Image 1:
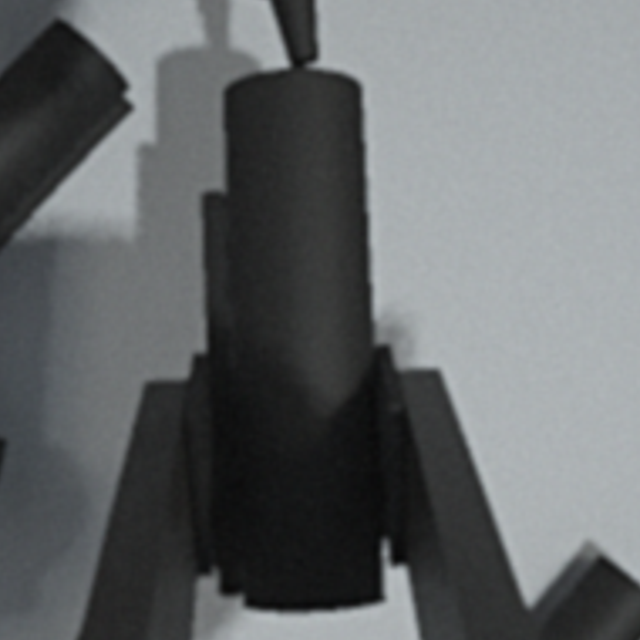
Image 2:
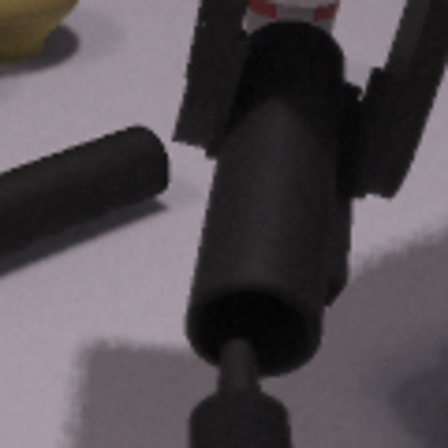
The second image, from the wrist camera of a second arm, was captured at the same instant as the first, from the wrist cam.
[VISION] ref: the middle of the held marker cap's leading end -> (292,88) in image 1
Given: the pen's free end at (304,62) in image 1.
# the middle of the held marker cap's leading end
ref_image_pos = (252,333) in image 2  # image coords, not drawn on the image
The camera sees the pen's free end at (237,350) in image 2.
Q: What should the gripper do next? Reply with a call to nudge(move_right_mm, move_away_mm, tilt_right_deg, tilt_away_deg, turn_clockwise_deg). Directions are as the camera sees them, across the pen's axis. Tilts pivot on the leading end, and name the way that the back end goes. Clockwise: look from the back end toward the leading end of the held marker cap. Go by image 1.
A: nudge(1.7, 0.2, 7, 1, 0)
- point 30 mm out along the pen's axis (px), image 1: (353,339)
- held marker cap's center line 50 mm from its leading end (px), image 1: (313,570)
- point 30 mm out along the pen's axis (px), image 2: (233,170)
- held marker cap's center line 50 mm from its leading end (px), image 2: (289,78)
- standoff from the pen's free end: 2.8 mm
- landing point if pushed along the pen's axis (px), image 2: (253,352)
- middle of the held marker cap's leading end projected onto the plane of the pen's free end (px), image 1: (288,64)

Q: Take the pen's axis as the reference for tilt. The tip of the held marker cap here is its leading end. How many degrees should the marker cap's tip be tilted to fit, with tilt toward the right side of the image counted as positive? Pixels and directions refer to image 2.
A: 7.1°
